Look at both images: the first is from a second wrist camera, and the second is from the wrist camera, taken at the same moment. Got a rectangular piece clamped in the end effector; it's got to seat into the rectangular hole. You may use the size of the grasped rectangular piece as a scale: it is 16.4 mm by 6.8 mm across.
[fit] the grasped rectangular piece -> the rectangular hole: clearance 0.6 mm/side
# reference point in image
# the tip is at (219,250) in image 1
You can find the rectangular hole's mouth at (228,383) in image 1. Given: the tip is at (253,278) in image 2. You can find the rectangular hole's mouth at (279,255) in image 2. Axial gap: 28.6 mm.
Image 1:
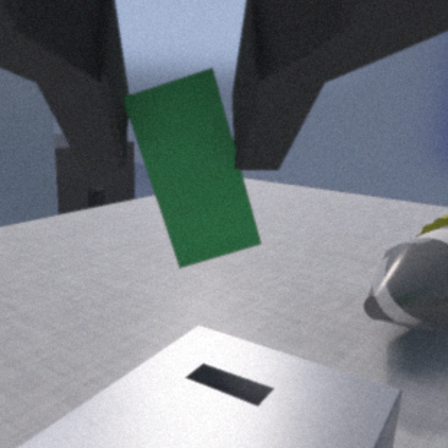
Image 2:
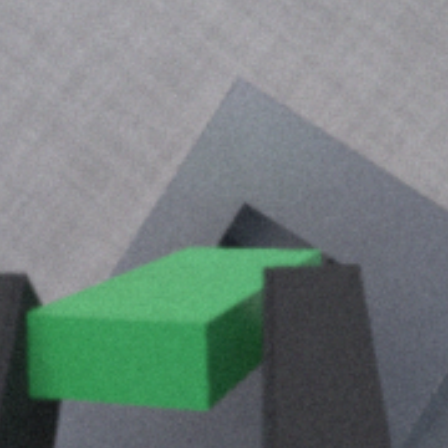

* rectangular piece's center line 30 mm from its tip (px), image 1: (172,100)
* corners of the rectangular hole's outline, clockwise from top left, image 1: (183,377), (203,362), (275,388), (258,407)
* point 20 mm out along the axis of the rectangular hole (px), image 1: (233,295)
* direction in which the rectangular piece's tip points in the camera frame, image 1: [0.30, 0.91, 0.30]
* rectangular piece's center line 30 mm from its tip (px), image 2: (131,349)
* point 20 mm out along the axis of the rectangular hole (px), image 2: (280,280)
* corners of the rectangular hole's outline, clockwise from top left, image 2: (244,201), (342,265), (314,310), (215,246)
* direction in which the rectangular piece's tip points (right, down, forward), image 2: [0.31, 0.00, 0.95]
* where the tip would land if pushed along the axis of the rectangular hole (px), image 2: (258,243)
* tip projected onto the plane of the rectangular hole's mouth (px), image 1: (213,377)

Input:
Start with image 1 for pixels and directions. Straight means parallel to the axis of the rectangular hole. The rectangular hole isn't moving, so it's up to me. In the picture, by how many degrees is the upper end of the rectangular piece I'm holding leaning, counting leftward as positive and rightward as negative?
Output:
18°

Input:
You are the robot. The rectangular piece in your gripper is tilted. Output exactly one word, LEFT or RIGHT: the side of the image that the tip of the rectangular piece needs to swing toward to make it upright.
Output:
LEFT

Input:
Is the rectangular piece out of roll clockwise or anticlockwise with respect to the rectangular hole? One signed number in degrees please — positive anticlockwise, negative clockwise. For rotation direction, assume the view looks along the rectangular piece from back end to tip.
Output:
34

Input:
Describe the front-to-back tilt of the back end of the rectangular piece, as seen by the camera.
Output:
Leaning toward the camera

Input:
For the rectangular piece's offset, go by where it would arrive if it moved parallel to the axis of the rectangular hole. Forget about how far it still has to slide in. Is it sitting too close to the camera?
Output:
No

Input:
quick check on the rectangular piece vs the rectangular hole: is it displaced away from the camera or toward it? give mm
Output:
away from the camera, 1.6 mm

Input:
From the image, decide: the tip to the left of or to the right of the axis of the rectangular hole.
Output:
left

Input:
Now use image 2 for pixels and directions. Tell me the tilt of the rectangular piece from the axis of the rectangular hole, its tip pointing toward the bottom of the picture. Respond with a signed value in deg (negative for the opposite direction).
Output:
-2

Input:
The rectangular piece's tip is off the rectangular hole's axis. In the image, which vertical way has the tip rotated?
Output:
Up
